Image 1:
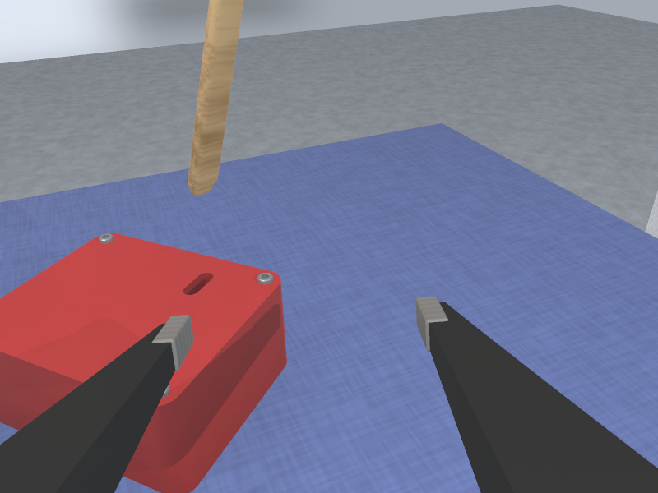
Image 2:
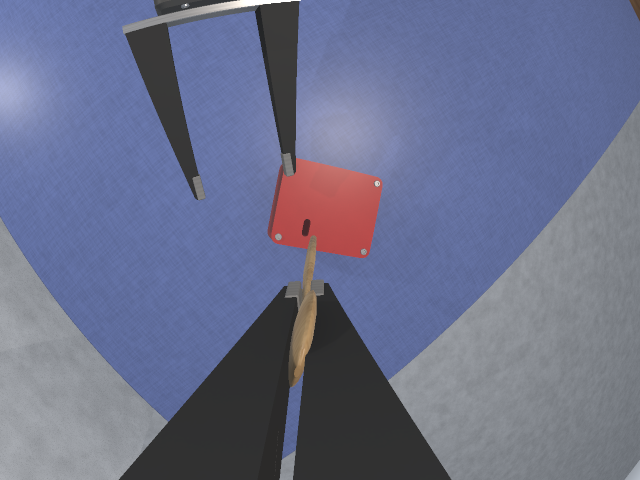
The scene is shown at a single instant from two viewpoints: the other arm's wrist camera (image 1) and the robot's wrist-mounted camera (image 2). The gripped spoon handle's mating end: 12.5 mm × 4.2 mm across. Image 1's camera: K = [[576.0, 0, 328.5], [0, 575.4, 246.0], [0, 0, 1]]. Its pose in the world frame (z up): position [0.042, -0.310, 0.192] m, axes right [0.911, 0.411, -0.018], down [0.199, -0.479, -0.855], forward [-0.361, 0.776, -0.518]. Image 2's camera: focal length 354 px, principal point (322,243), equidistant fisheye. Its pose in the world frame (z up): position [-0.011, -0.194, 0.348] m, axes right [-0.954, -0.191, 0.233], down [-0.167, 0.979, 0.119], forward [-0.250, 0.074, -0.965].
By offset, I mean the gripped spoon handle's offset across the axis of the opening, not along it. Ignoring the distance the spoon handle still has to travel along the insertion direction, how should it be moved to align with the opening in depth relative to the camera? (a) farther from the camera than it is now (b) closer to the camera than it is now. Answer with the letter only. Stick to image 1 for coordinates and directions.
b
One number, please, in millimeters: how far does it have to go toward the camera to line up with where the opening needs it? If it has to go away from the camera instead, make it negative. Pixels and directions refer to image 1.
+6 mm
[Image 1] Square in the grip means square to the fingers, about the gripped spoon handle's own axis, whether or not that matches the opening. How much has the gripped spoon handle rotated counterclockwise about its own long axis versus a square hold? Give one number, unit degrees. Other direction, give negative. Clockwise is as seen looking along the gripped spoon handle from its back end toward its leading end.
-21
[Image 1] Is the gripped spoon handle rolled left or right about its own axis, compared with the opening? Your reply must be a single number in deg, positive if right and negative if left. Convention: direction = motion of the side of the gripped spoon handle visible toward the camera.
-4
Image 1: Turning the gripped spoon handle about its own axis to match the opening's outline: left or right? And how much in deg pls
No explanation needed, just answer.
4° right
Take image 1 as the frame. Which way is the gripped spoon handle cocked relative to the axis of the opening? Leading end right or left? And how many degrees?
14° left
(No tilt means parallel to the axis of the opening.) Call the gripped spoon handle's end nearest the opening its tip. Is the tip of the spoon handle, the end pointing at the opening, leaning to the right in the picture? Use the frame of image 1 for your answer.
No
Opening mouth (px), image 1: (198,283)
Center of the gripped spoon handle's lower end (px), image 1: (201,192)
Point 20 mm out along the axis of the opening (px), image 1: (189,232)
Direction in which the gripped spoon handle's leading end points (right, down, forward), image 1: [-0.22, 0.85, 0.47]
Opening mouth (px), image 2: (306,227)
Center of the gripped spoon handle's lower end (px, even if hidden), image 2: (312,243)
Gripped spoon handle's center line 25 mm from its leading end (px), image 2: (311,251)
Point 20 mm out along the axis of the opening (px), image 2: (311,229)
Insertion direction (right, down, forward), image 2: [-0.23, -0.12, 0.97]
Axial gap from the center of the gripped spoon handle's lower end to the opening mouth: 30 mm
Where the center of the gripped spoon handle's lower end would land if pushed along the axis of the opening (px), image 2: (303,238)
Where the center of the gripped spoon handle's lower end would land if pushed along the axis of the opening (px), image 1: (212,270)
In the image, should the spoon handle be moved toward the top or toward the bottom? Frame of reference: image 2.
Top
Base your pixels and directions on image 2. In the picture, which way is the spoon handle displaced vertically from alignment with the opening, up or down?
Down
